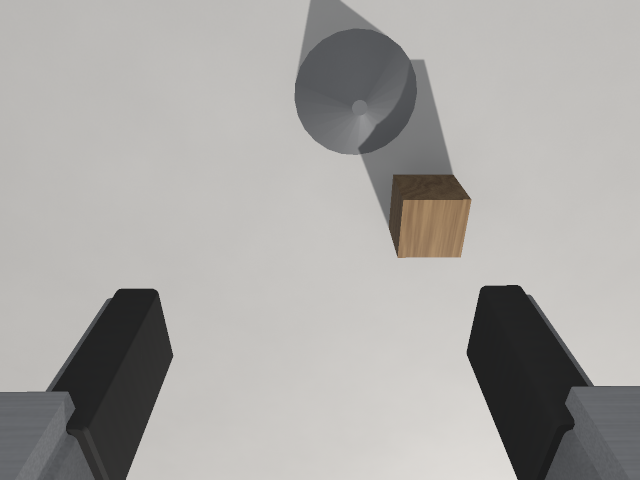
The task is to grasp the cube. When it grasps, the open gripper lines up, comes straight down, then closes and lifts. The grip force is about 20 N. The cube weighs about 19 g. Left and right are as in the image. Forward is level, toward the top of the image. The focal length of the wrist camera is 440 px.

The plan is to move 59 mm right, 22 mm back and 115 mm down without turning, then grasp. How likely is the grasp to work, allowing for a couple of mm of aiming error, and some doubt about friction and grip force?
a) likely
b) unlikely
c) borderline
a

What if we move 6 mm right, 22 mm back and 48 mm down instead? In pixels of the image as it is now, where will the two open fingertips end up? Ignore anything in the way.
(235, 281) and (434, 279)

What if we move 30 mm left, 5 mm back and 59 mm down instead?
(133, 220) and (331, 218)
